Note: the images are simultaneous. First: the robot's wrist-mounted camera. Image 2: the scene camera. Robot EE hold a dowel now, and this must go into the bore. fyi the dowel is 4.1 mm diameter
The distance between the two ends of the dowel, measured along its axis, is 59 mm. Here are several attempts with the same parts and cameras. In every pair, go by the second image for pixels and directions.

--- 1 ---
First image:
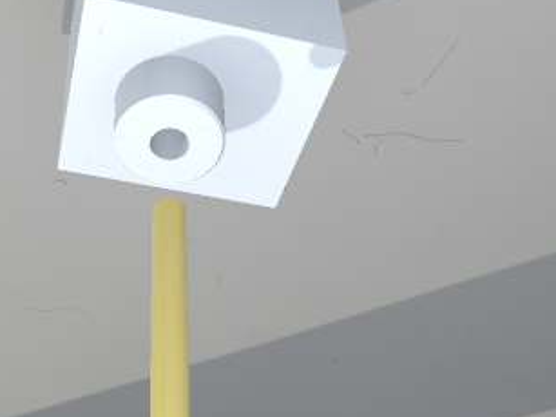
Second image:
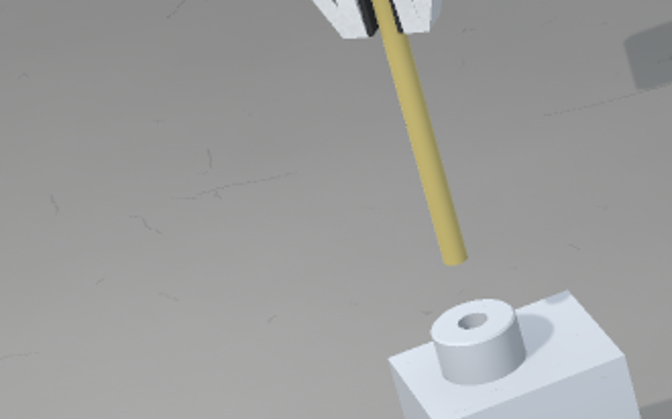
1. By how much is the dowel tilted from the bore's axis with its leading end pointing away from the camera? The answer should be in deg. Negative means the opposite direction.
0
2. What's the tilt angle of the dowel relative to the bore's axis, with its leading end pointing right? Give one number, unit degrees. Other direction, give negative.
0
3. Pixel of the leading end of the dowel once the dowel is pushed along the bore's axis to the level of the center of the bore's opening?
(472, 320)

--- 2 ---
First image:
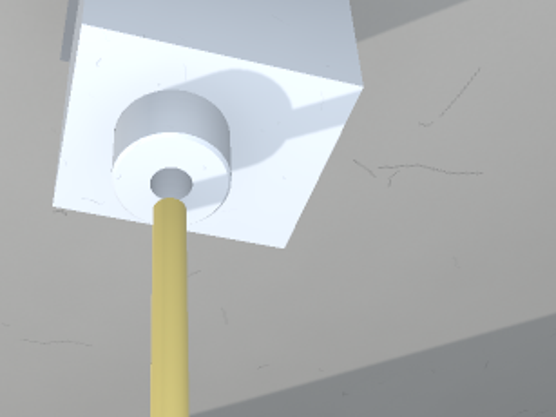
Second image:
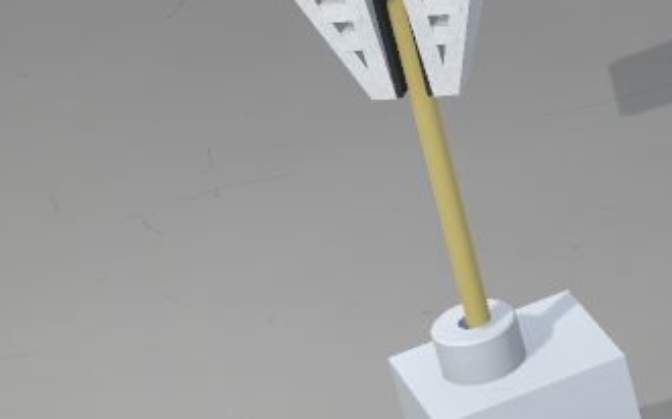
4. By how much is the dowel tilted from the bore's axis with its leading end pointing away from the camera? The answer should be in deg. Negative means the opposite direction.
0
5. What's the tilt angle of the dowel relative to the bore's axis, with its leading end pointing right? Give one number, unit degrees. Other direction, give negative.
-1
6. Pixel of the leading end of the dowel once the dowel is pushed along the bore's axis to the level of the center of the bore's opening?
(480, 326)

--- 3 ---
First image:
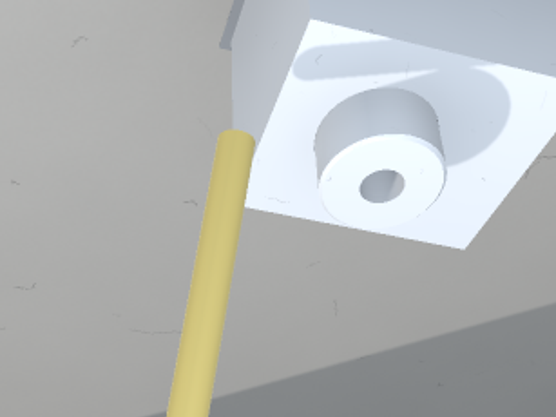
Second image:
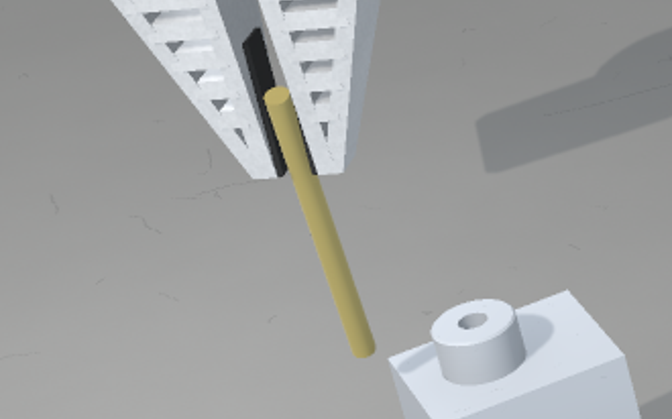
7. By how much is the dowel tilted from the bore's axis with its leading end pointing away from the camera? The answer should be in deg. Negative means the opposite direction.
18
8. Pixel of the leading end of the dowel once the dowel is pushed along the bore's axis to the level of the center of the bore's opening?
(365, 352)

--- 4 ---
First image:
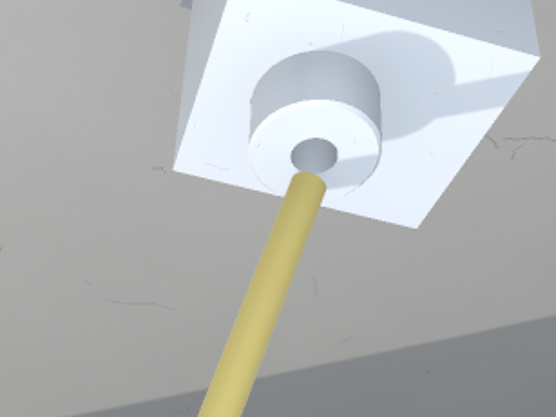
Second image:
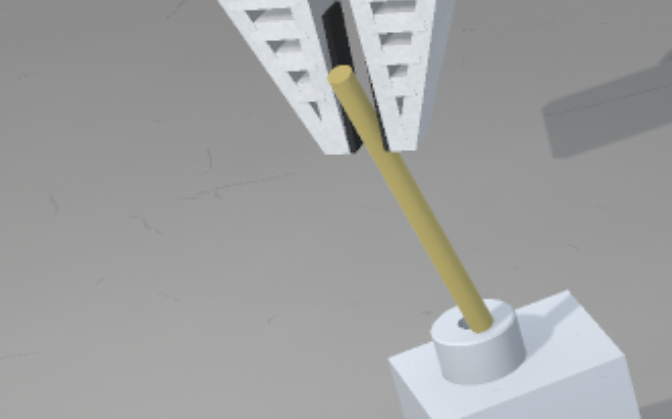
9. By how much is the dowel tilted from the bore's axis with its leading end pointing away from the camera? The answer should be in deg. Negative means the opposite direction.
14
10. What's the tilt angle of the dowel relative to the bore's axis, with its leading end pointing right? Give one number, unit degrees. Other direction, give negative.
11
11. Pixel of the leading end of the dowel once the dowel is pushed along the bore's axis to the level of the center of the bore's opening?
(483, 327)
